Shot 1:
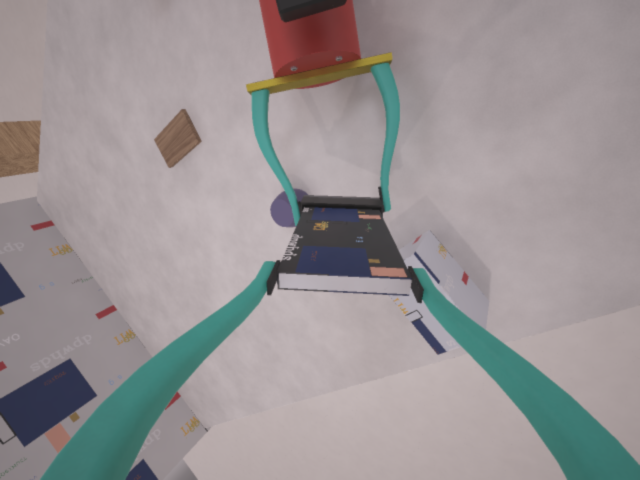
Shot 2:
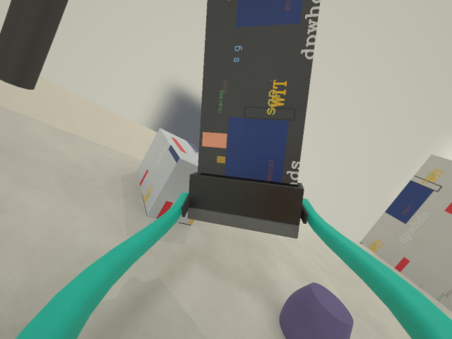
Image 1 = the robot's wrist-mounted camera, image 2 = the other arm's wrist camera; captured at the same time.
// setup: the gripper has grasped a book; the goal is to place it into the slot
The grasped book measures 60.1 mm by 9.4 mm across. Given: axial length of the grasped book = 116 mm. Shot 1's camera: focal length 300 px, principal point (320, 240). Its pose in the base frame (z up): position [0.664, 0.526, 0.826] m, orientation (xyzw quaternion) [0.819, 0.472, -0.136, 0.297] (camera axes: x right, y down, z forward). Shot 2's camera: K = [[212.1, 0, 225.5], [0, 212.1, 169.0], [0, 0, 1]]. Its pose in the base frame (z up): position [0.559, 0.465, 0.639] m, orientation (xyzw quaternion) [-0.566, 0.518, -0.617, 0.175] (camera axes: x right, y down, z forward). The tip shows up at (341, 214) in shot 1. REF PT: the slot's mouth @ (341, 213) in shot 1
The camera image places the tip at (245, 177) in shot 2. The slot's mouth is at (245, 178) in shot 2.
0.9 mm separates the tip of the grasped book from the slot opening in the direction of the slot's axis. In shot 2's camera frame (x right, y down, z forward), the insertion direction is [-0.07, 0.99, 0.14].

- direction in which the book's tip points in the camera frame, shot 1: [0.06, -0.35, 0.93]

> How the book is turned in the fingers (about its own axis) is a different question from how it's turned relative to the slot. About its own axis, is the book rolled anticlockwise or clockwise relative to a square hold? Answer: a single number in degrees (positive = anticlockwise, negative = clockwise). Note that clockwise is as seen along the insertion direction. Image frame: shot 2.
0
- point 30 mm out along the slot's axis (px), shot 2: (250, 129)
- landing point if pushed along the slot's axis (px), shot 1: (341, 213)
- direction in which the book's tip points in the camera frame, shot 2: [-0.07, 0.99, 0.14]
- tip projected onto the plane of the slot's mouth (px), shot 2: (245, 178)
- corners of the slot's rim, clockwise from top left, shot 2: (195, 173), (202, 171), (297, 183), (299, 186)
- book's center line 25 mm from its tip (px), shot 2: (249, 136)
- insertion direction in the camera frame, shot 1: [0.06, -0.35, 0.93]
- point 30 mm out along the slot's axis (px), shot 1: (341, 225)

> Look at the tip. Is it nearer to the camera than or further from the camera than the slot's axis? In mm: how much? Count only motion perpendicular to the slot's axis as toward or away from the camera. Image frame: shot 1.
0.0 mm

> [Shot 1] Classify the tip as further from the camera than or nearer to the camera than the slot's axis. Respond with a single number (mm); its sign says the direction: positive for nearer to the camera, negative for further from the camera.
0.0
